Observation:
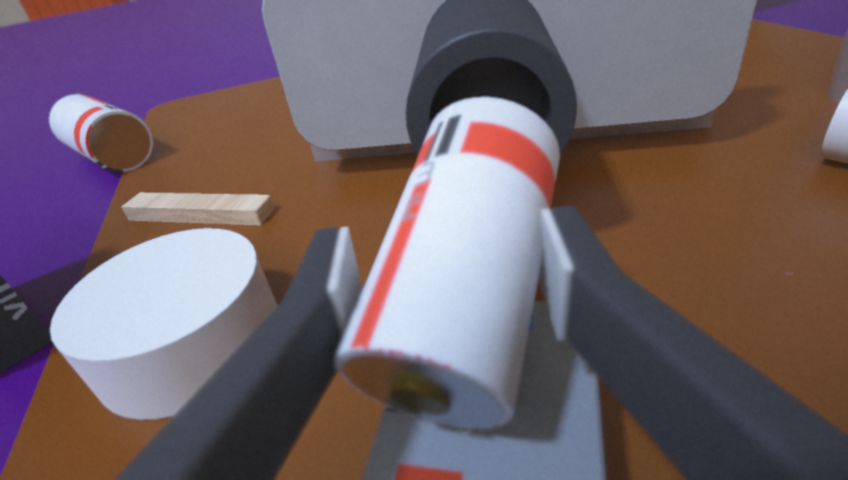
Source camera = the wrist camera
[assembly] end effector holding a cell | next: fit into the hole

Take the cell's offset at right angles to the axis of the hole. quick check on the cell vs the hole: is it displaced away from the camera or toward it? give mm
toward the camera, 1 mm
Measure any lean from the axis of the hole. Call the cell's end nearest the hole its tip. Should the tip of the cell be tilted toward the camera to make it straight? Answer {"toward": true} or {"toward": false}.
{"toward": false}
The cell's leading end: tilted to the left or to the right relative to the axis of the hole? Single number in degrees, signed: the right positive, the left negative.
14.8
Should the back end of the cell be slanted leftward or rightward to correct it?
It should be slanted rightward.
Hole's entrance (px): (489, 119)
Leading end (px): (491, 151)
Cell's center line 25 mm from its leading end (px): (462, 252)
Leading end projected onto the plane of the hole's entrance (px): (488, 115)
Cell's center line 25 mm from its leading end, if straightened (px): (498, 222)
